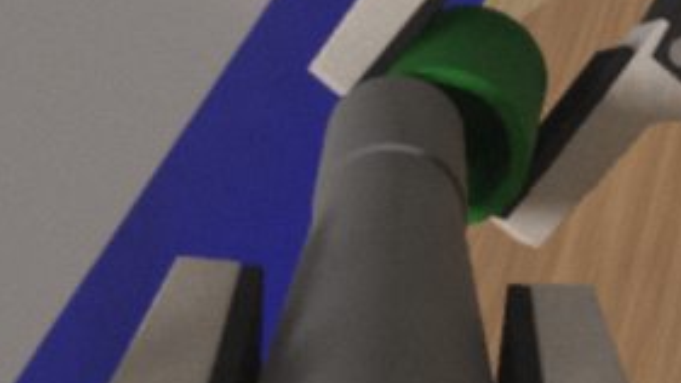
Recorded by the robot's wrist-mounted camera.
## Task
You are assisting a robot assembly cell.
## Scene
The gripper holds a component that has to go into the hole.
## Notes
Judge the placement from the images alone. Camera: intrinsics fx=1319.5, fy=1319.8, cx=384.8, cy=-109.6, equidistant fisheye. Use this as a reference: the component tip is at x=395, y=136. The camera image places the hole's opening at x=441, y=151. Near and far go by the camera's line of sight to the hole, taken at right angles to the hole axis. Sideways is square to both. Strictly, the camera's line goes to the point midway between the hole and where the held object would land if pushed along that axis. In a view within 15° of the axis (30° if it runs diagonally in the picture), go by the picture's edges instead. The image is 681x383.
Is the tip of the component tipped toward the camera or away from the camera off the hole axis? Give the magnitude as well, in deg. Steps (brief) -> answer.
If it were straight, the component would be seen about 27° from end-on
It's seen about 23° from end-on
Its back end leans 27 - 23 = 4° toward the camera, so its tip points away from the camera
Answer: away, 4°
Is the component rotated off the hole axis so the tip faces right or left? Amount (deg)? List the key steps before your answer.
Tip at x=395, y=136
50 mm back along its center line: x=382, y=317
If it were straight, that would be at x=306, y=318
The difference has a component of 69.2 px right
At about 9.16 px/mm, that's 69.2 / 9.16 = 7.6 mm
Its back end leans asin(7.6 / 50) = 9° that way, so its tip points left
Answer: left, 9°
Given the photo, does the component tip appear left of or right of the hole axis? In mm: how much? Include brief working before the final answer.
Tip at x=395, y=136, hole at x=441, y=151
Gap along the axis ≈ 2.3 mm
Pushed straight in, it lands at x=398, y=130
Its miss has a component of 47.6 px left
Scale that way ≈ 6.89 px/mm
Offset = 47.6 / 6.89 = 6.9 mm
Answer: left, 6.9 mm
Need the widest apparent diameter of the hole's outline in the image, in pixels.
139 px
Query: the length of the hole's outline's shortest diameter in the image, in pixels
123 px
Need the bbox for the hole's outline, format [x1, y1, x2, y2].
[373, 86, 510, 212]
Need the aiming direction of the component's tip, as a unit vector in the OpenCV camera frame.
[0.04, -0.22, 0.97]
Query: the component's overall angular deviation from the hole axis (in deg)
10°
